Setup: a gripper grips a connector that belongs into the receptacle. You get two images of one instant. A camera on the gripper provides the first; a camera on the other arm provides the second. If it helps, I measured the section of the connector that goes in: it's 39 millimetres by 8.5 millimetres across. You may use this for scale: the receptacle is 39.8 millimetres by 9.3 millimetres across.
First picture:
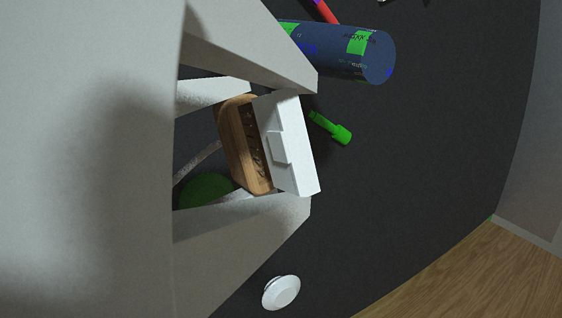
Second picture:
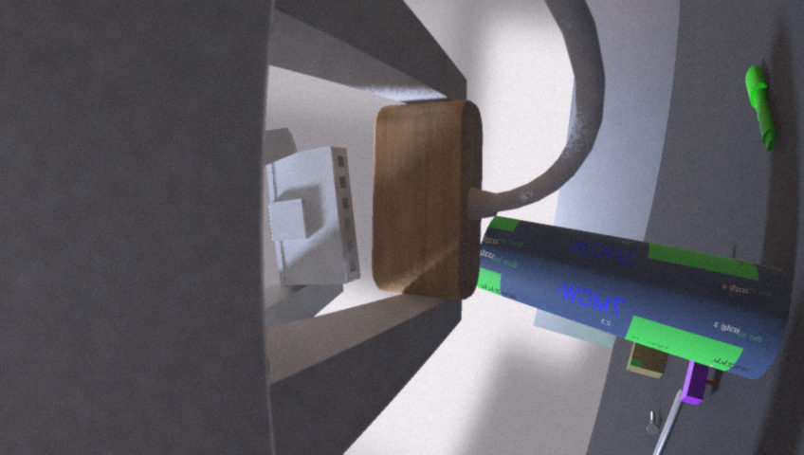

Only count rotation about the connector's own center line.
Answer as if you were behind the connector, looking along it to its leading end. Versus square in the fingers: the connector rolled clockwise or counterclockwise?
counterclockwise

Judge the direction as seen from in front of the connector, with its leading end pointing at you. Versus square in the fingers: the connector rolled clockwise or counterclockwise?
clockwise

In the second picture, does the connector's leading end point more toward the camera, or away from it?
toward
